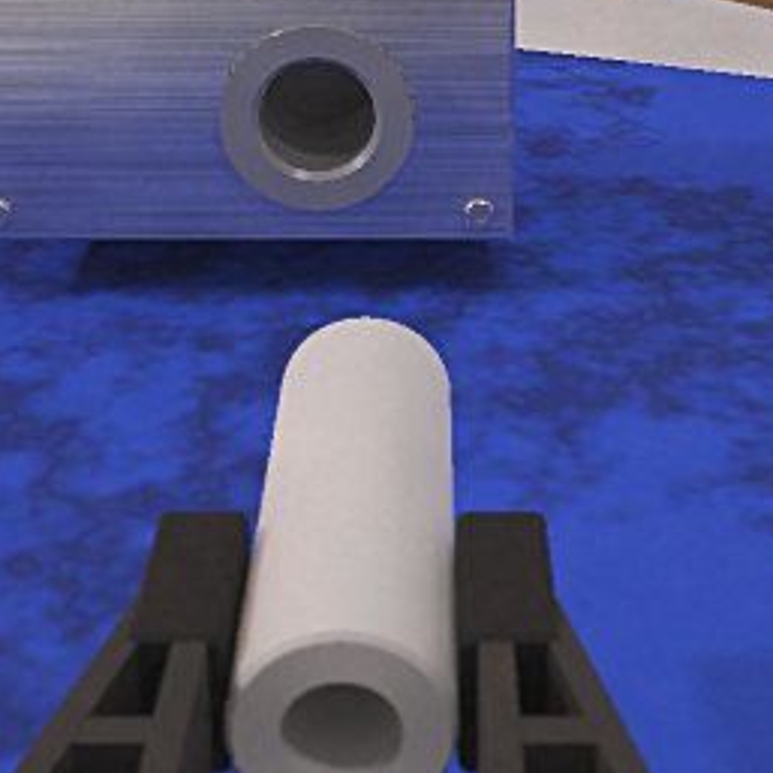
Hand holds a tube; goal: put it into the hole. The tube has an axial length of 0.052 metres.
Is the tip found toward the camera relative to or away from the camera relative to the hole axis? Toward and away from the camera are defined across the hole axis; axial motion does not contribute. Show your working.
Tip at [366, 393], hole at [316, 120]
Gap along the axis ≈ 88.0 mm
Pushed straight in, it lands at [384, 113]
Its miss has a component of 15.3 px toward the camera
Scale that way ≈ 5.84 px/mm
Offset = 15.3 / 5.84 = 2.6 mm
=> Toward
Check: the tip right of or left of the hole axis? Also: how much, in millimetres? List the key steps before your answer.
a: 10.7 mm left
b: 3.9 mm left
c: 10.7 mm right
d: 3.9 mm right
Tip at [366, 393], hole at [316, 120]
Gap along the axis ≈ 88.0 mm
Pushed straight in, it lands at [384, 113]
Its miss has a component of 66.8 px right
Scale that way ≈ 6.22 px/mm
Offset = 66.8 / 6.22 = 10.7 mm
=> c
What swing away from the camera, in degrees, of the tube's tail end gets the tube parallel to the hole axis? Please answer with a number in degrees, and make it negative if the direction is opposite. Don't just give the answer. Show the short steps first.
If it were straight, the tube would be seen about 30° from end-on
It's seen about 30° from end-on
Its tail end leans 30 - 30 = 0°
=> 0
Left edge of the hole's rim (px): [257, 113]
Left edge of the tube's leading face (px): [282, 383]
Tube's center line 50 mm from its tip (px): [342, 719]
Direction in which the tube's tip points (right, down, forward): [0.00, -0.29, 0.96]
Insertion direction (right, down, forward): [0.00, -0.29, 0.96]
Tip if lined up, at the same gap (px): [264, 403]
